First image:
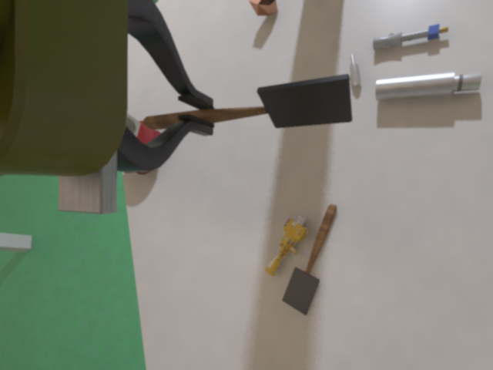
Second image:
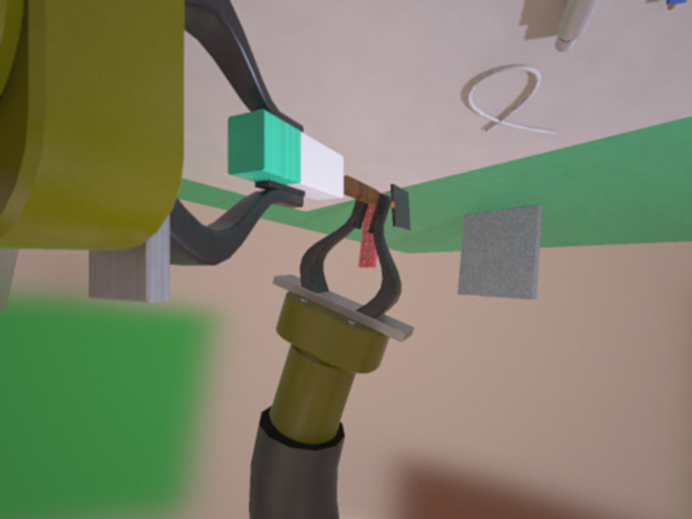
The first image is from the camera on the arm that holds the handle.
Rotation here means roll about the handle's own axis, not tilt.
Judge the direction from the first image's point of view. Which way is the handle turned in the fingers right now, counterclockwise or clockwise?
Clockwise
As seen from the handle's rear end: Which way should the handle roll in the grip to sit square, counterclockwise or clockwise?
Counterclockwise
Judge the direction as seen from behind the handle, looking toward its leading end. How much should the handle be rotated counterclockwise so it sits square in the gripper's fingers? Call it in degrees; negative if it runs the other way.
22
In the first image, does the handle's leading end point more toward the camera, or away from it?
Away
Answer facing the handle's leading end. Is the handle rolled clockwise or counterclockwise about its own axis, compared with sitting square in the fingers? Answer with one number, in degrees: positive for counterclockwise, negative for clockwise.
22
